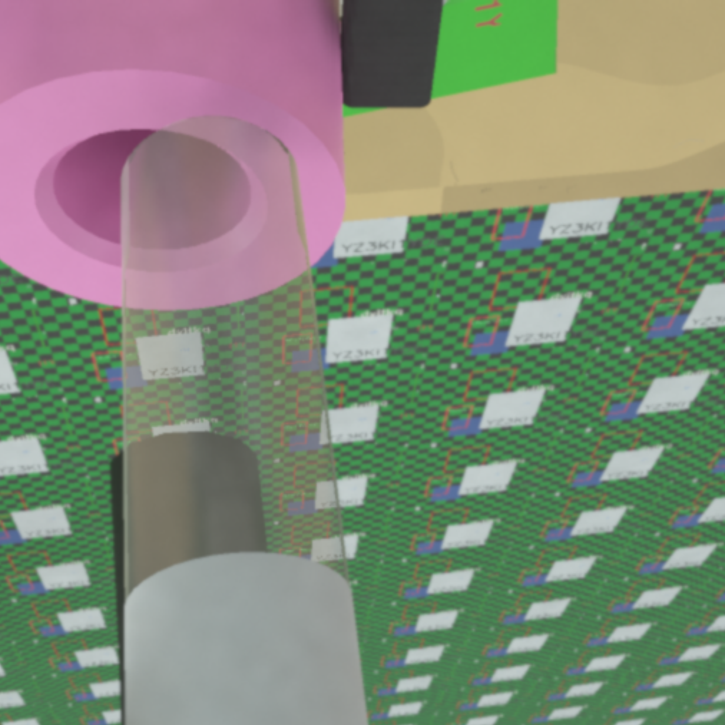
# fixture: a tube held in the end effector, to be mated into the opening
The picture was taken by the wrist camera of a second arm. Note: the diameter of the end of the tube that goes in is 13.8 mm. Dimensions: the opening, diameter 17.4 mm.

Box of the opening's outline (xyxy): [51, 141, 250, 262]
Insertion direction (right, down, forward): [0.00, -0.88, 0.47]
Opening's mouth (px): (152, 206)
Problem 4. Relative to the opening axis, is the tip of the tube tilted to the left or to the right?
Left
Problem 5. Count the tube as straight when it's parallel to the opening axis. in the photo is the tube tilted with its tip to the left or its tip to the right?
left
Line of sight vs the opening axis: 53.1 deg
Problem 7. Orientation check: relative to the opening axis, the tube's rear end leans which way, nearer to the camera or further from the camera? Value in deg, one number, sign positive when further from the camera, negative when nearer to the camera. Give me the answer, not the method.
-7.5
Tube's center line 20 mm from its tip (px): (223, 382)
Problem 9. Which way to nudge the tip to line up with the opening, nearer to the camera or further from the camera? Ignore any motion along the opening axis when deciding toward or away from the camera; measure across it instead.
Further
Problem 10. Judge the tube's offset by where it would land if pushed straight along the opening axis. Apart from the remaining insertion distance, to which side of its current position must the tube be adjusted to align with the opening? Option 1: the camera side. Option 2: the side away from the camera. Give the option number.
2
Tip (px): (209, 176)
